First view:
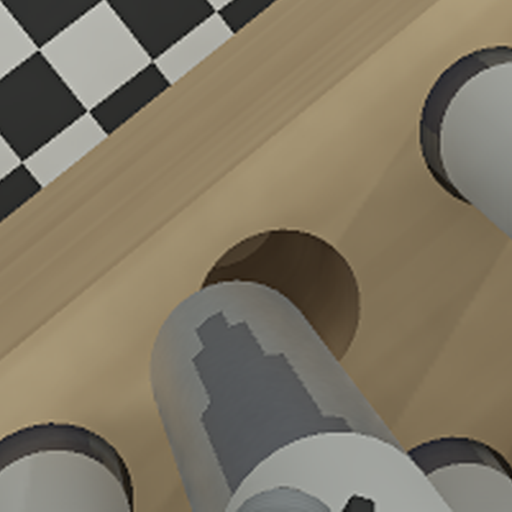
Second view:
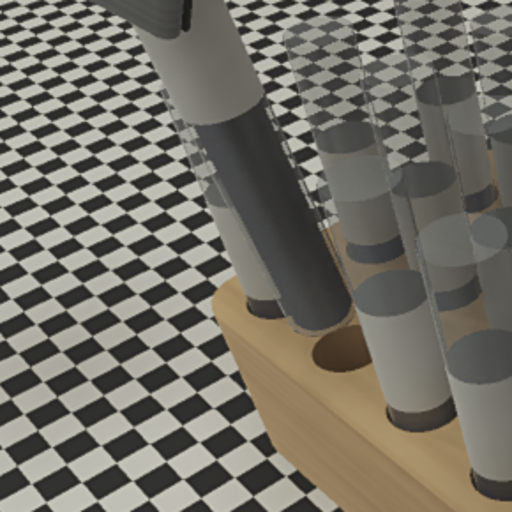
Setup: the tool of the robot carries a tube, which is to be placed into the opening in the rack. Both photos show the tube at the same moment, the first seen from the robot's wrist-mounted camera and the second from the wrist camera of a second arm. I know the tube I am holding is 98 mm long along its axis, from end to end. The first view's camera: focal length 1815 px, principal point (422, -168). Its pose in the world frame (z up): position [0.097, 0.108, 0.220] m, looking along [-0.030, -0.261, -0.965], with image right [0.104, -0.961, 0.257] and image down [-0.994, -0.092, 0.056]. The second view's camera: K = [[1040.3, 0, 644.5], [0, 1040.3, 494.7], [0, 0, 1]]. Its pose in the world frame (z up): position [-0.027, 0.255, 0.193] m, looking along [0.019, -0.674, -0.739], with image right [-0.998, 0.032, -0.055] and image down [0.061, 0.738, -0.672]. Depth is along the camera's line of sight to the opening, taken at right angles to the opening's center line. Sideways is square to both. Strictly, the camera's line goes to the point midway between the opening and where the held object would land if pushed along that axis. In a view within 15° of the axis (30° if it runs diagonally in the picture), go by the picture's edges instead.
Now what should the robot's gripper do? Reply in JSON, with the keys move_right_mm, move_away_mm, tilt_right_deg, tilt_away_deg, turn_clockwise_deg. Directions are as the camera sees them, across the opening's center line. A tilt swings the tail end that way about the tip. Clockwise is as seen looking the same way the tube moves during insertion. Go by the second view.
{"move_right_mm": 2.4, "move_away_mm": 6.6, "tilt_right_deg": 5, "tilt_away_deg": 0, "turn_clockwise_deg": 0}
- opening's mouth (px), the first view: (278, 312)
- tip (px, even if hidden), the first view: (232, 362)
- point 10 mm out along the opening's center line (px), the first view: (297, 345)
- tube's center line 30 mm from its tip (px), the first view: (285, 462)
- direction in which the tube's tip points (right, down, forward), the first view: [-0.23, 0.03, 0.97]
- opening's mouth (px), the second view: (348, 348)
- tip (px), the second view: (325, 315)
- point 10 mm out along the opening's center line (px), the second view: (336, 312)
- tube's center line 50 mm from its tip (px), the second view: (218, 95)
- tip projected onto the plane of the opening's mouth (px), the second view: (344, 368)
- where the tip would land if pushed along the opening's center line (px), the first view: (208, 311)
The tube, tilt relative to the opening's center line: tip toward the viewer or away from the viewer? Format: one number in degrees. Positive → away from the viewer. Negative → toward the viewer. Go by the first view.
5.3
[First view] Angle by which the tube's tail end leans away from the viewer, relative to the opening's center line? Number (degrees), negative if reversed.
-5.3
